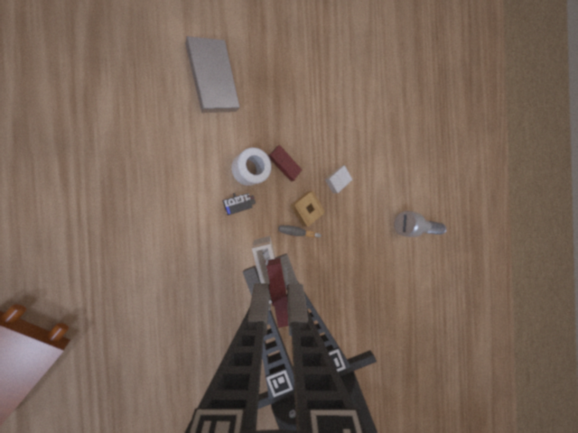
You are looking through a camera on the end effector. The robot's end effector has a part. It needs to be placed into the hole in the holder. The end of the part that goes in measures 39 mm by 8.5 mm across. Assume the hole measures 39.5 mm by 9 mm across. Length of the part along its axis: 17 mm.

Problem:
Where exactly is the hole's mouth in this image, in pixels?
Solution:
[268, 274]
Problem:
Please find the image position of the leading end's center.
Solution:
[279, 285]
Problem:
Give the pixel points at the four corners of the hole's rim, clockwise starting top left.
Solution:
[255, 250], [267, 247], [280, 298], [268, 300]
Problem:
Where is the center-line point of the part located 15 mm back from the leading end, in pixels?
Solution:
[279, 294]
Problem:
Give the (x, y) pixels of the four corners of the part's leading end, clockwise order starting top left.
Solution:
[268, 259], [280, 257], [290, 311], [278, 313]
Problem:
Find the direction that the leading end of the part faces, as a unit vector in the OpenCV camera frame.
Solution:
[-0.02, -0.09, 1.00]
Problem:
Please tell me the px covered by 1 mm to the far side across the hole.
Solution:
1.3
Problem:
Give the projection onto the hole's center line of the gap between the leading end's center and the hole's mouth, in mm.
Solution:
9.7 mm
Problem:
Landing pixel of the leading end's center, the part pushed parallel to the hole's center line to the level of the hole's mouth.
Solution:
[278, 280]
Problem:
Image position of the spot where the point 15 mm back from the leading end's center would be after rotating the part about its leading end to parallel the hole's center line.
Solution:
[280, 295]
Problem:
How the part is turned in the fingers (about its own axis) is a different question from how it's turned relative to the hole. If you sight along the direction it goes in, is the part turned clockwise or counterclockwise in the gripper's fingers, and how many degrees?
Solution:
Counterclockwise, 11 degrees
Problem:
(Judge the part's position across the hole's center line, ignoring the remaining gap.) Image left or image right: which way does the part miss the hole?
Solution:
Image right
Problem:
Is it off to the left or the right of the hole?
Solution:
right
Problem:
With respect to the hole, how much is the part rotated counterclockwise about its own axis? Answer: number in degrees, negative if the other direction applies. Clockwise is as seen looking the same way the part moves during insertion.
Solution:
-3
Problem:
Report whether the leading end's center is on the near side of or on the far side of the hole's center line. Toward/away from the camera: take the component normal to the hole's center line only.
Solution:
far side
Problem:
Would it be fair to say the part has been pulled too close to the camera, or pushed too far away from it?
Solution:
pushed
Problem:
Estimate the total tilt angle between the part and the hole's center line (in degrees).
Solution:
4 deg
